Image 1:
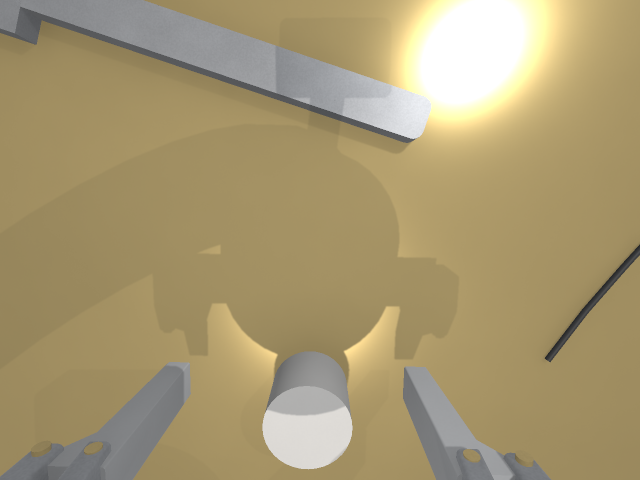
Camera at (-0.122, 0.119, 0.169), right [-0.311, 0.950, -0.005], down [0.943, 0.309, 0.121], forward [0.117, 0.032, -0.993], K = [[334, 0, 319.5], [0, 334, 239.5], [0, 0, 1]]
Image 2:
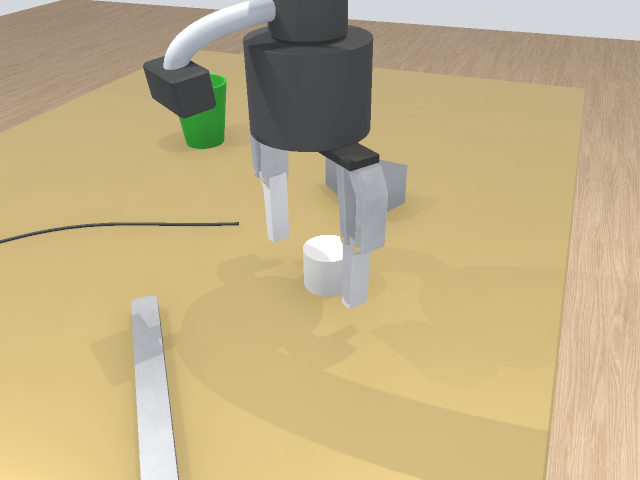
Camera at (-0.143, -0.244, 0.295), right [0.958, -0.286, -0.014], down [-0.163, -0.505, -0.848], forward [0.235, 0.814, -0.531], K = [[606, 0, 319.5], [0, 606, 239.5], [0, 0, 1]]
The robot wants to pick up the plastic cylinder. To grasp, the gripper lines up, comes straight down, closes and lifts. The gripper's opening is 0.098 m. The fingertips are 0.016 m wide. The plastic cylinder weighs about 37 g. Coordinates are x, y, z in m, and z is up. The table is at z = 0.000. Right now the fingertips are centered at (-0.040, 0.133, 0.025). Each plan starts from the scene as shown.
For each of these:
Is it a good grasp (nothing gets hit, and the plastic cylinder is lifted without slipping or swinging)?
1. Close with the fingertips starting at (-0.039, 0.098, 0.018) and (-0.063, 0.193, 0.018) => No
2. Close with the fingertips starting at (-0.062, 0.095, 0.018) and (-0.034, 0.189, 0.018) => No
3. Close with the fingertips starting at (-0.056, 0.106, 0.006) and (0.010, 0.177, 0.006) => Yes
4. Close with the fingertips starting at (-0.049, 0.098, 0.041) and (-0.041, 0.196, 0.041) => No
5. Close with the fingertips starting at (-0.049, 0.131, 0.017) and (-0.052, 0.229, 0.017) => No
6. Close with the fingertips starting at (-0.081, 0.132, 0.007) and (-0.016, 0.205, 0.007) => No
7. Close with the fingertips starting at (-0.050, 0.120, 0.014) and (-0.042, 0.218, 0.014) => No
